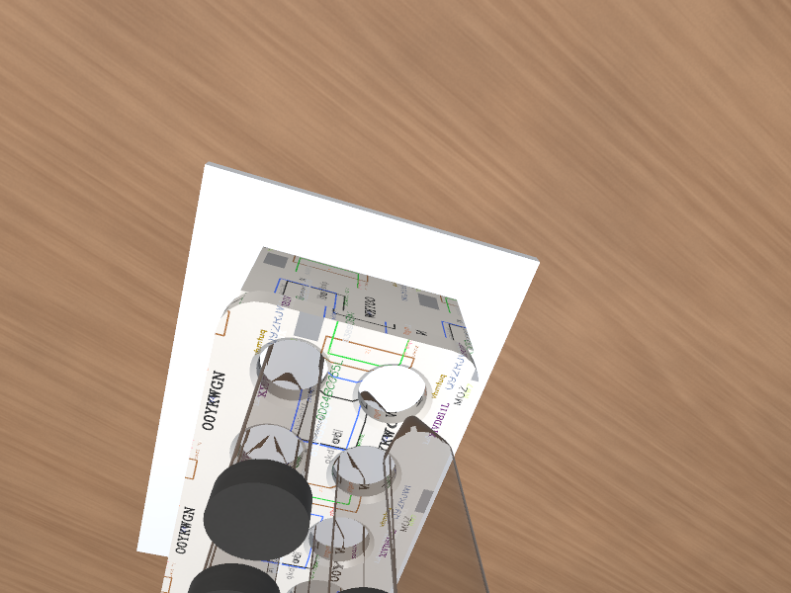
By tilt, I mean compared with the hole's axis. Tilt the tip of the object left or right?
Right
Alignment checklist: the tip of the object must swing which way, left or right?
right
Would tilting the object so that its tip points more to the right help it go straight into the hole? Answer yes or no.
yes
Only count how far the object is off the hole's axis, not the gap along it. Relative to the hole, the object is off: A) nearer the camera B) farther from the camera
A
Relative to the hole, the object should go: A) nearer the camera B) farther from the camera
B
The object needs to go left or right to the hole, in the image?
Left
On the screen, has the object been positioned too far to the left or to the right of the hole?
It has been positioned too far to the right.
